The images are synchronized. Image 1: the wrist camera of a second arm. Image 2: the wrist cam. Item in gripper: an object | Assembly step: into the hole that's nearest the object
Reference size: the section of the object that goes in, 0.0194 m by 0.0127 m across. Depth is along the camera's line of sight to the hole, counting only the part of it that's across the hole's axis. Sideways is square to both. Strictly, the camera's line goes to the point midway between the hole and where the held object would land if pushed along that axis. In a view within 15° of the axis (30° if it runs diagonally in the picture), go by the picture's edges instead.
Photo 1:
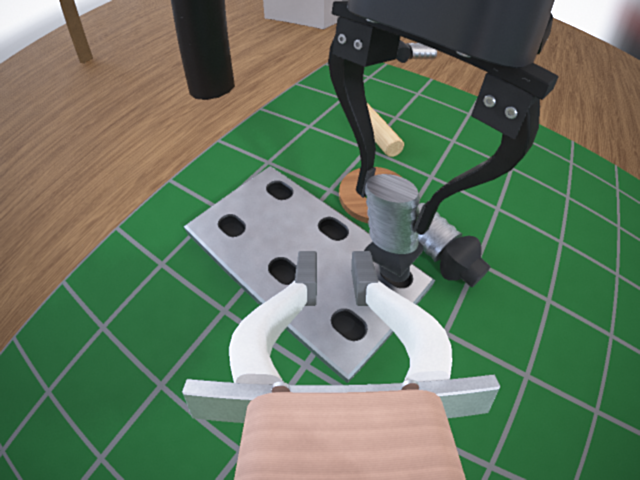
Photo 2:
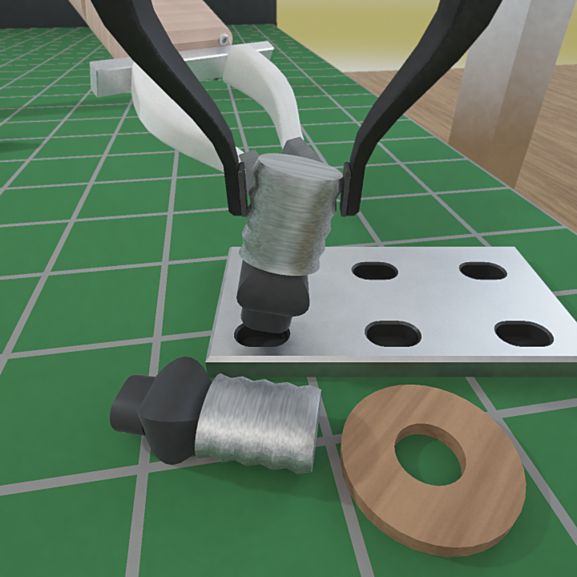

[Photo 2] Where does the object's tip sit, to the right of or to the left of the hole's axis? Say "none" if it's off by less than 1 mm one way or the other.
right
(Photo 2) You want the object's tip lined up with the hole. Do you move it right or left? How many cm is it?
0.14 cm left
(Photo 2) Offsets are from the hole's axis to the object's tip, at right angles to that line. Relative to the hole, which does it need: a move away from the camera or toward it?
toward
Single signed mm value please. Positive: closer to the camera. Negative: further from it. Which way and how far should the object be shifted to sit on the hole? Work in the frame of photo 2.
1.9
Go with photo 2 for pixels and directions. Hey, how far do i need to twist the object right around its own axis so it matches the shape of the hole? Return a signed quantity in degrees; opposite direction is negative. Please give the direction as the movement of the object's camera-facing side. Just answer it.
0.0
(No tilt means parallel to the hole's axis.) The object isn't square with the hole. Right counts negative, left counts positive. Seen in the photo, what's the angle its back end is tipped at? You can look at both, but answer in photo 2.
-11.9°
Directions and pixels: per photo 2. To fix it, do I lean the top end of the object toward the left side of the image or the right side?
Left side
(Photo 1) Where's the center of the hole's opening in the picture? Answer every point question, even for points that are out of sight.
(396, 274)
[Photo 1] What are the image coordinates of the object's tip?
(394, 271)
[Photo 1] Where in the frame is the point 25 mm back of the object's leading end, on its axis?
(393, 242)
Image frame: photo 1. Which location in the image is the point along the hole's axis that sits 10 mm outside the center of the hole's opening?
(399, 265)
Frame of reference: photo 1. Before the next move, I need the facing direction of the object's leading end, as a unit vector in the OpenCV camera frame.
[0.16, 0.68, 0.71]
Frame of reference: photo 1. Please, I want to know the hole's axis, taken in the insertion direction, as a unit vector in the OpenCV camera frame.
[0.00, 0.60, 0.80]
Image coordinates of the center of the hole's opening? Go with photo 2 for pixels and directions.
(262, 333)
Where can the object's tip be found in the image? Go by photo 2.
(265, 321)
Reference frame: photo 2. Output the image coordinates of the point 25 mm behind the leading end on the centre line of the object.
(277, 267)
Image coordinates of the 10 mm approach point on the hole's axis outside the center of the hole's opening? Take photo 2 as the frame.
(261, 313)
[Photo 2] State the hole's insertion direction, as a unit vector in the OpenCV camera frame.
[0.00, 0.81, 0.59]
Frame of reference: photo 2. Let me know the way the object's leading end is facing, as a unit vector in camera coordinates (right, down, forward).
[-0.20, 0.80, 0.56]
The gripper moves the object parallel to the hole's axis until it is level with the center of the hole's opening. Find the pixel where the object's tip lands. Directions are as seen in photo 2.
(265, 329)
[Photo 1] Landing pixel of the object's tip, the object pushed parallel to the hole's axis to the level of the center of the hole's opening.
(392, 275)
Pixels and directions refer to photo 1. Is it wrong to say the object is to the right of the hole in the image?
Yes
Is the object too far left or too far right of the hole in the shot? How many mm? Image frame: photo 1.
Left, 1.9 mm
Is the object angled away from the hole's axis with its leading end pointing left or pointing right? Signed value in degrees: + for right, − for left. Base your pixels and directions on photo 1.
11.5
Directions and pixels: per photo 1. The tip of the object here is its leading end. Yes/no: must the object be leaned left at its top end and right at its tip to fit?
no
